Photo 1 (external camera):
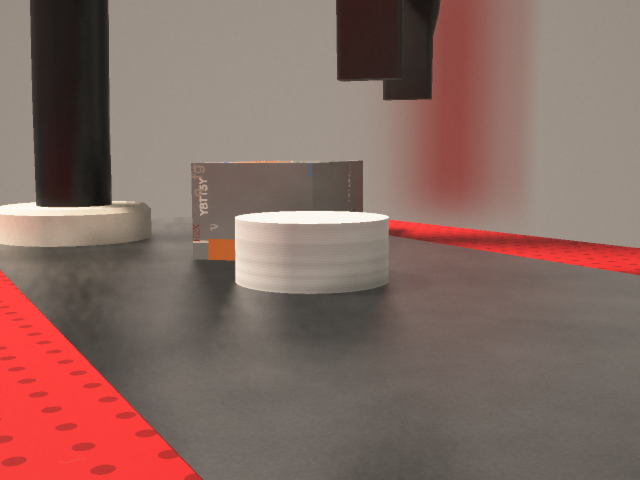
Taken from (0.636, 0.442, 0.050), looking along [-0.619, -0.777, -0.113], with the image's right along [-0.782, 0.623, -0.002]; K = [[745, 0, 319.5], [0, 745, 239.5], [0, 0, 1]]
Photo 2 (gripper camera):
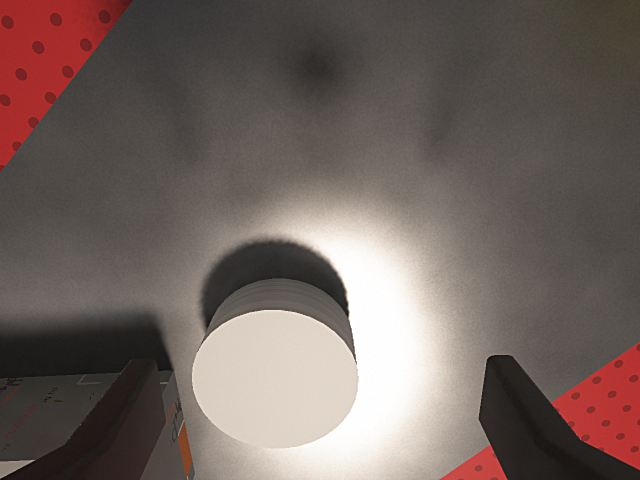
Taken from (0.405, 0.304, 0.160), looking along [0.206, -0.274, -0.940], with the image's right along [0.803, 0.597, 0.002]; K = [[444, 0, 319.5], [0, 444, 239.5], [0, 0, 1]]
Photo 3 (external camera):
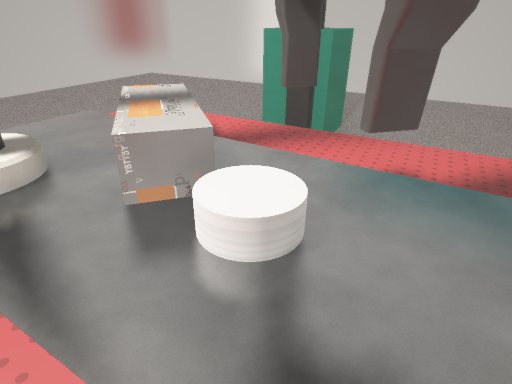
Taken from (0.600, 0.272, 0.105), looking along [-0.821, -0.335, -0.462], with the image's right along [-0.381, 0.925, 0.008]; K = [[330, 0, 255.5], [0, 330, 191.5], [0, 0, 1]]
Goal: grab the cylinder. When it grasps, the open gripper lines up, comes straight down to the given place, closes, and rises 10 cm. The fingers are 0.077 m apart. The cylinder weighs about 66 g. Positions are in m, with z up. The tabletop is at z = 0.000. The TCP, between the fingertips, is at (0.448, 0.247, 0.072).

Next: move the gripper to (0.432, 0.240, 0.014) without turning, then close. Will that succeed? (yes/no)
no

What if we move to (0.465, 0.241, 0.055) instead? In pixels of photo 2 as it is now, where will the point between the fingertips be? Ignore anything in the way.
(357, 393)

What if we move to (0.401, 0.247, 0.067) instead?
(155, 275)

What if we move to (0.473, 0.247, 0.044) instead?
(385, 370)

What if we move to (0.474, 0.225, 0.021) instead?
(341, 372)

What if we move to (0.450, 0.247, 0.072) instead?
(328, 395)

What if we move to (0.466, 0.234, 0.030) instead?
(340, 360)
